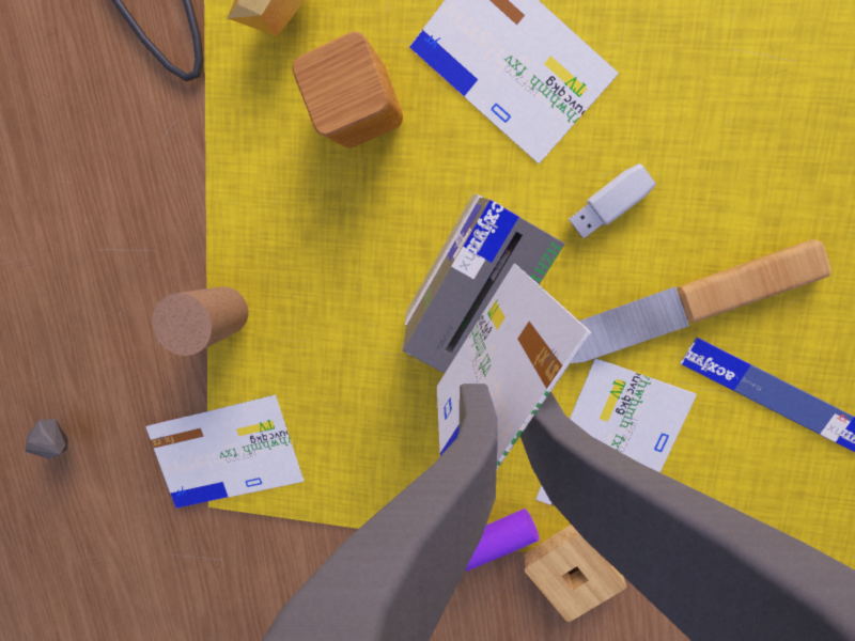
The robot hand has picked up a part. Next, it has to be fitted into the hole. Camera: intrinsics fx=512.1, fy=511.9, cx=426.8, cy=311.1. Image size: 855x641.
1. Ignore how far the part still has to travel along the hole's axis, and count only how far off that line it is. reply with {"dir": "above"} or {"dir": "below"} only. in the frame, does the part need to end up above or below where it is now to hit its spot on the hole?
{"dir": "above"}
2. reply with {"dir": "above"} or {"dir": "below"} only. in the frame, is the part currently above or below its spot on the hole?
{"dir": "below"}
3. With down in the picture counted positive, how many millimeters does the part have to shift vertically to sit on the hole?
-7.6 mm
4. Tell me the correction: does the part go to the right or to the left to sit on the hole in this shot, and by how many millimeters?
To the right, 4.8 millimeters
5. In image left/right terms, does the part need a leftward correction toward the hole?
No
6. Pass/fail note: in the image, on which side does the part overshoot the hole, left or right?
Left
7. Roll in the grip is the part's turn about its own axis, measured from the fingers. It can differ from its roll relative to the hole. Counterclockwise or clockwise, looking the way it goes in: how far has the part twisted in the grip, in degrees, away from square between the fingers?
clockwise, 30 degrees
